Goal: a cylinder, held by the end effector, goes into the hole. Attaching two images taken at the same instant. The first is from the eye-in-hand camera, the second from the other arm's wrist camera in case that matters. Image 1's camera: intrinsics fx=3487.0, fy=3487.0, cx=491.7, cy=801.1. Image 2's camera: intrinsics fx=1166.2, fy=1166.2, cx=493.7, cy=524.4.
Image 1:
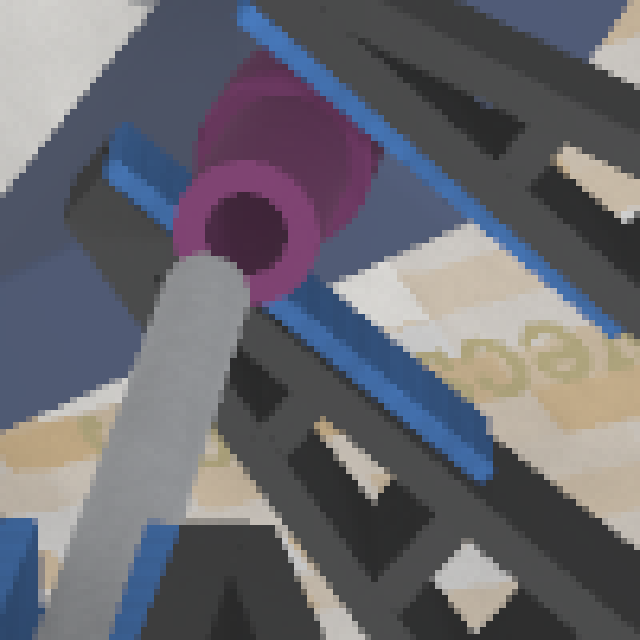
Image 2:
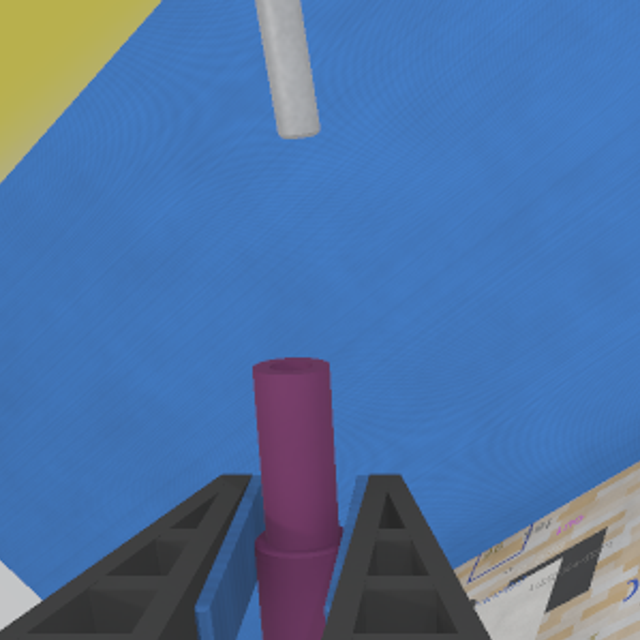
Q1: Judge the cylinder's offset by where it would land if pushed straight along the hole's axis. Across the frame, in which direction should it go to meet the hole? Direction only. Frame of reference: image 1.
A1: left
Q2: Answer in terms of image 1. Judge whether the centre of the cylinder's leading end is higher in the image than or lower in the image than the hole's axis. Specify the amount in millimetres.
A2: higher, 2.6 mm
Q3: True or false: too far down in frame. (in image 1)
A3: False
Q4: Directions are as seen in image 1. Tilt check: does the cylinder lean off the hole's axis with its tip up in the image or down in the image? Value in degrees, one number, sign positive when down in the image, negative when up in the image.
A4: -7
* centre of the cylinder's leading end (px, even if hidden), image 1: [207, 291]
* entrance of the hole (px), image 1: [245, 233]
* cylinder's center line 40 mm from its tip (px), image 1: [99, 613]
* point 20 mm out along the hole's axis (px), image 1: [204, 312]
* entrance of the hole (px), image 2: [291, 365]
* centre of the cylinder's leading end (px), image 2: [300, 136]
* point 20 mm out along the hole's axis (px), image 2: [279, 191]
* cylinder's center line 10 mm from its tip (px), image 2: [284, 39]
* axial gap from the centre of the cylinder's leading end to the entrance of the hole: 25.8 mm
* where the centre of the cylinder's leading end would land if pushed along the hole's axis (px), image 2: [314, 363]
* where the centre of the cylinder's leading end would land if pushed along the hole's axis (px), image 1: [260, 192]
